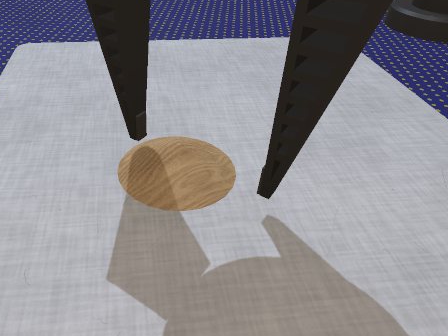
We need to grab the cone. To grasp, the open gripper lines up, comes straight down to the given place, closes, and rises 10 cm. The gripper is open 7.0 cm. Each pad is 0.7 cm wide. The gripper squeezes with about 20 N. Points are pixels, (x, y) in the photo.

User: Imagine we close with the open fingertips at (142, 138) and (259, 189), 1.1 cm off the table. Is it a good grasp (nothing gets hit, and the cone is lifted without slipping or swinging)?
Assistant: No
